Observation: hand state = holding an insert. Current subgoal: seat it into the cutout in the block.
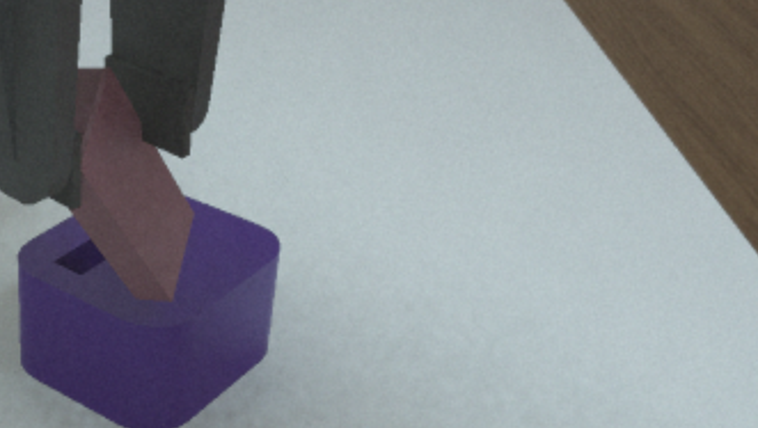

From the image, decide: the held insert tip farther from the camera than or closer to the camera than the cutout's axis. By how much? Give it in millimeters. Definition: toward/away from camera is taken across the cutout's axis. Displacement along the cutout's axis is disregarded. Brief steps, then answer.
Tip at (166, 257), cutout at (97, 249)
Gap along the axis ≈ 11.5 mm
Pushed straight in, it lands at (163, 299)
Its miss has a component of 47.0 px closer to the camera
Scale that way ≈ 2.26 px/mm
Offset = 47.0 / 2.26 = 20.8 mm
Final answer: closer, 20.8 mm

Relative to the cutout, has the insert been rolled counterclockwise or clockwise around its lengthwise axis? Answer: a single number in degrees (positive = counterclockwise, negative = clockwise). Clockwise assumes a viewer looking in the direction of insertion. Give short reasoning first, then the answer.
Across its tip, its midline runs from (151, 256) to (181, 258)
Matched to the cutout, that would run from (153, 251) to (179, 262)
So it's rolled about 19° counterclockwise
Final answer: 19

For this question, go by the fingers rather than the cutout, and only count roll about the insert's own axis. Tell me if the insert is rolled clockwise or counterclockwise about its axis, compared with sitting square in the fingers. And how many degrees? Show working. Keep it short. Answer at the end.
Across its tip, its midline runs from (151, 256) to (181, 258)
Square in the fingers, that would run from (154, 250) to (178, 264)
So it's rolled about 27° counterclockwise
Final answer: counterclockwise, 27°

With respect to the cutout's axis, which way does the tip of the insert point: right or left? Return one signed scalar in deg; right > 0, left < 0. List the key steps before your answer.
Tip at (166, 257)
50 mm back along its center line: (86, 135)
If it were straight, that would be at (178, 48)
The difference has a component of 89.1 px left
At about 5.09 px/mm, that's 89.1 / 5.09 = 17.5 mm
Its upper end leans asin(17.5 / 50) = 20° that way, so its tip points right
Final answer: 20

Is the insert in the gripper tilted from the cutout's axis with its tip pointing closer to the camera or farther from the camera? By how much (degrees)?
farther, 29°

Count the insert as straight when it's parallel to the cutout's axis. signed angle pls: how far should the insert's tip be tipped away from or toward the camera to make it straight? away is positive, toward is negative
-29°

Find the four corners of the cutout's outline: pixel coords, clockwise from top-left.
(52, 262), (111, 225), (140, 237), (81, 275)

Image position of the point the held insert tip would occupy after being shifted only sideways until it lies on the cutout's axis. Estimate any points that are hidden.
(97, 209)
